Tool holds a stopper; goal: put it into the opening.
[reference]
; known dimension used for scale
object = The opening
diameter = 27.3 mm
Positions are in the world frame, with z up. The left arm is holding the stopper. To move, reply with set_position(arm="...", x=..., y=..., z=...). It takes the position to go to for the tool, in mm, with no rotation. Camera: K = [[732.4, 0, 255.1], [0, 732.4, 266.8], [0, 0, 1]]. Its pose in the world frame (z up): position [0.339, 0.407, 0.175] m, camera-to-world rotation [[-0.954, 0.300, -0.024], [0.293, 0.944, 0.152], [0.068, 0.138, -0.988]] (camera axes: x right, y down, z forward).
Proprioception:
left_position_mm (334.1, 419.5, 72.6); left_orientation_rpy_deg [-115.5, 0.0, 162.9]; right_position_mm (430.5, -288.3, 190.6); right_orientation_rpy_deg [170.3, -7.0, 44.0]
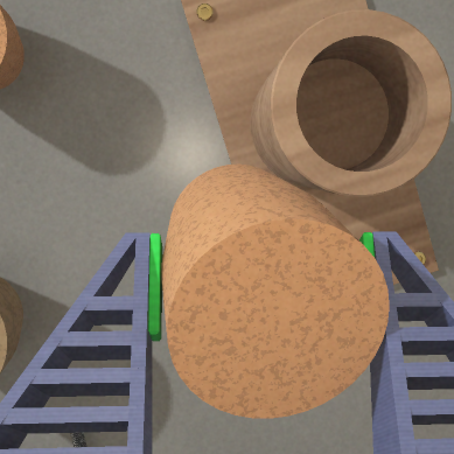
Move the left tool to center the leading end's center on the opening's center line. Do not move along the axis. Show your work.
Now at (334.1, 419.5, 72.6)
Move by (-32.9, -13.0, 0.0)
x: 334.1 - 32.9 = 301.2
y: 419.5 - 13.0 = 406.5
z: 72.6 + 0.0 = 72.6
=> set_position(arm="left", x=301.2, y=406.5, z=72.6)
